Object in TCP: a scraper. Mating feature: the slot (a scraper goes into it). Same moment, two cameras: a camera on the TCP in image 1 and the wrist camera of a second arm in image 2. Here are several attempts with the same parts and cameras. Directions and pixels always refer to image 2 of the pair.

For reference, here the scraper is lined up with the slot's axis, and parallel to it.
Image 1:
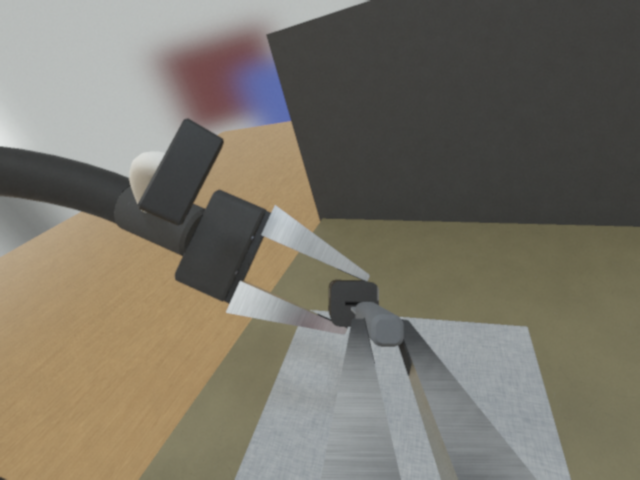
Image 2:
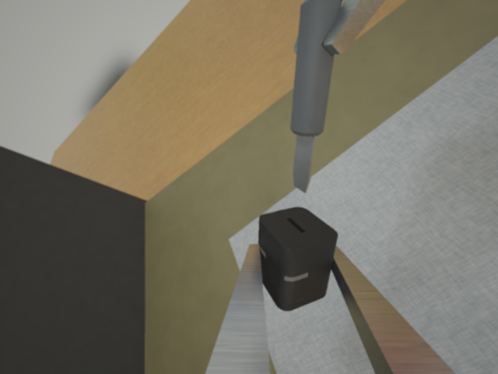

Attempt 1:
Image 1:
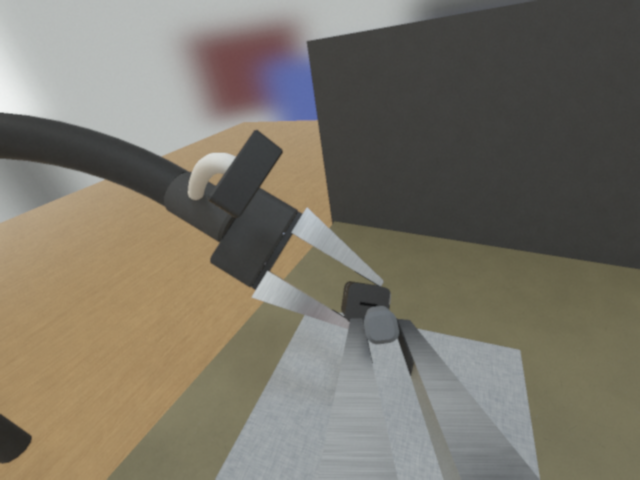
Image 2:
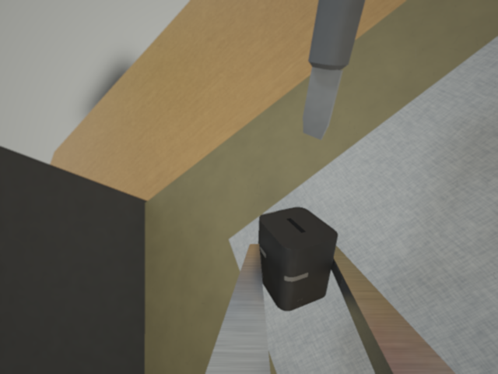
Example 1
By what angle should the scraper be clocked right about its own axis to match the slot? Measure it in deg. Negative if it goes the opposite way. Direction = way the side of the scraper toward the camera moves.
-17
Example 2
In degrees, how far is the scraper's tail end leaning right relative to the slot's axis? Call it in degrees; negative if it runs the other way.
5
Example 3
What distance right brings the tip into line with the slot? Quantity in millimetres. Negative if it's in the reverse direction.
-3.1
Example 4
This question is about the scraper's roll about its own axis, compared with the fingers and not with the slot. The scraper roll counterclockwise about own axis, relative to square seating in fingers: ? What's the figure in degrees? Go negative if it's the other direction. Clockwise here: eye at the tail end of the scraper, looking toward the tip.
10

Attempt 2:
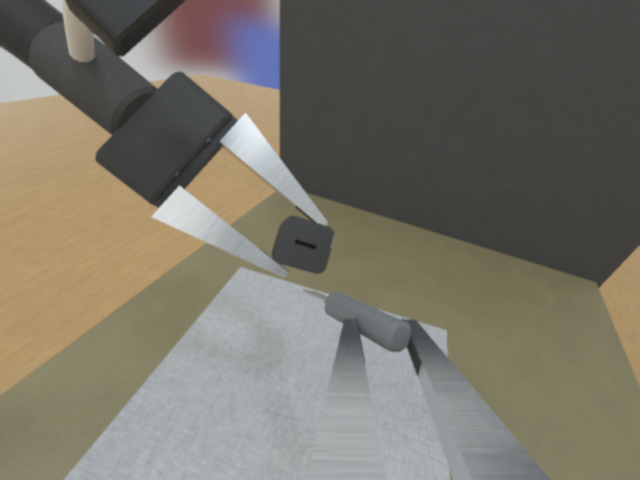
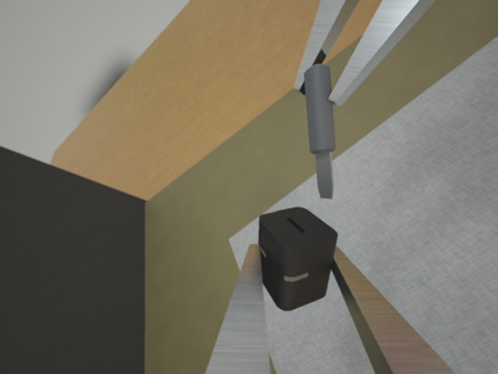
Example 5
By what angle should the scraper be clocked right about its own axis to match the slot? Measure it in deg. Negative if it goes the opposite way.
-1
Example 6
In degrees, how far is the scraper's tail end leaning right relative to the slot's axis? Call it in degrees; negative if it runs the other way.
-12
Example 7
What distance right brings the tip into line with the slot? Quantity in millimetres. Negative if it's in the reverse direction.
-16.7
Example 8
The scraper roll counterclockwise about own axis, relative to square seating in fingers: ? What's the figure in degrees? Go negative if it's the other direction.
-17
